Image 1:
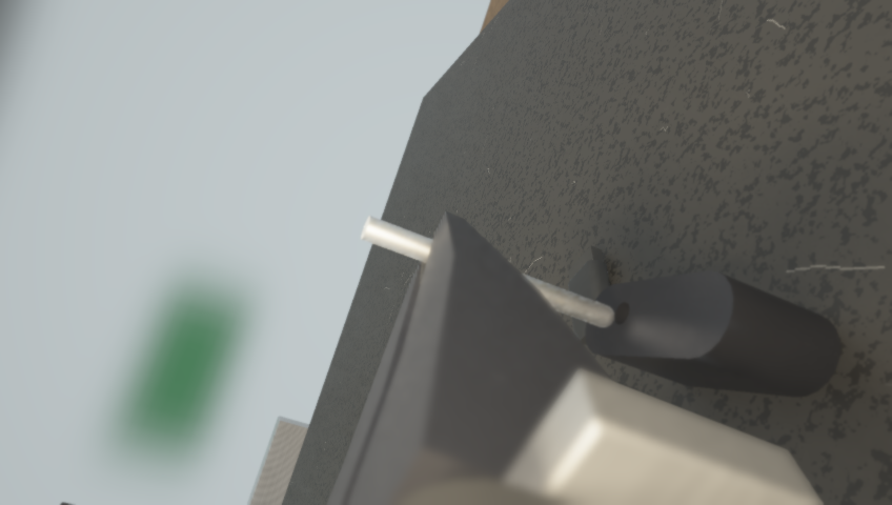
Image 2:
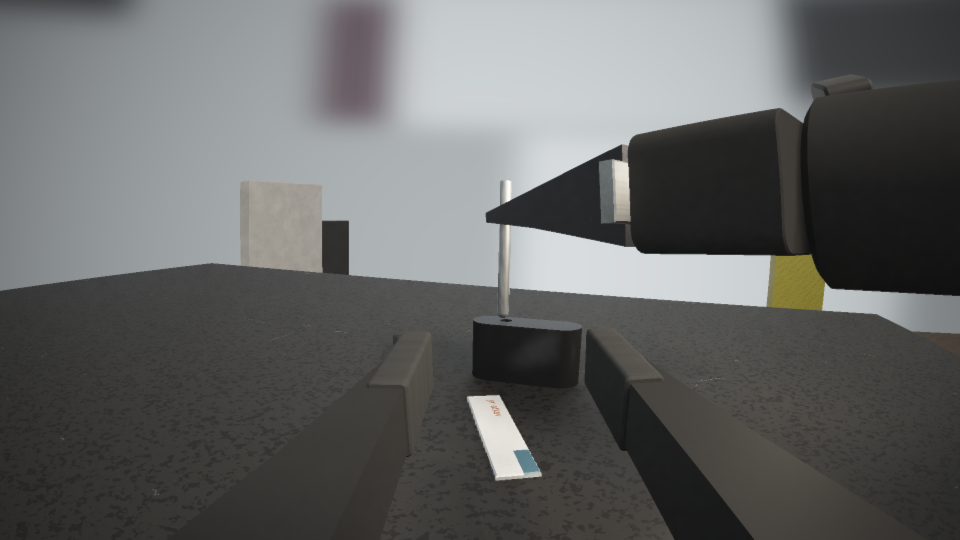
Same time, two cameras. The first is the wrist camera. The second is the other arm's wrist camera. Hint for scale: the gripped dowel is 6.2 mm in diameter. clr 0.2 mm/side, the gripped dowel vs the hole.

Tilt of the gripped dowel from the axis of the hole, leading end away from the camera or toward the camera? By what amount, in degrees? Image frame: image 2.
0°

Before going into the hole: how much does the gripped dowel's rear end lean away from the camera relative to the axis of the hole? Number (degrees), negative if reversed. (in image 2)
0

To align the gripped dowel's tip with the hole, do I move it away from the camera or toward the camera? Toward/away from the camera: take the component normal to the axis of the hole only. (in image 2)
away

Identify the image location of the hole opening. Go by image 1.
[621, 313]

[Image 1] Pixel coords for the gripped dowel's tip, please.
[612, 319]

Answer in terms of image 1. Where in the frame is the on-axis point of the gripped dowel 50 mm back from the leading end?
[450, 259]

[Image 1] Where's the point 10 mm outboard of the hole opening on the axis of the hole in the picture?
[591, 301]

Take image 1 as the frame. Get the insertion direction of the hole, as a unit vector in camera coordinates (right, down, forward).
[0.90, 0.34, 0.26]

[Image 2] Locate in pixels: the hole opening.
[506, 320]

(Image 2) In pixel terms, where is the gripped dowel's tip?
[502, 317]

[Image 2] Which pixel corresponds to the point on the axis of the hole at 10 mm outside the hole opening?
[506, 302]

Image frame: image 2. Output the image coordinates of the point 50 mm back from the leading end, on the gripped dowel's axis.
[505, 225]

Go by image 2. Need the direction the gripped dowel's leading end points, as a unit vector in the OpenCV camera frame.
[-0.02, 0.99, 0.12]

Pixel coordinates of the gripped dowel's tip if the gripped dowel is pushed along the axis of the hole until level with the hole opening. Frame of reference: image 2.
[502, 321]

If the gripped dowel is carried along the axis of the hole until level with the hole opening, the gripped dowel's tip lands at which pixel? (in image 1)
[617, 321]

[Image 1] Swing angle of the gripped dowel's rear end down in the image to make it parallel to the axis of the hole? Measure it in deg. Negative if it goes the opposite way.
0

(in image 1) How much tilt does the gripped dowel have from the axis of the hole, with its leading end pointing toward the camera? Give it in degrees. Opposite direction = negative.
0
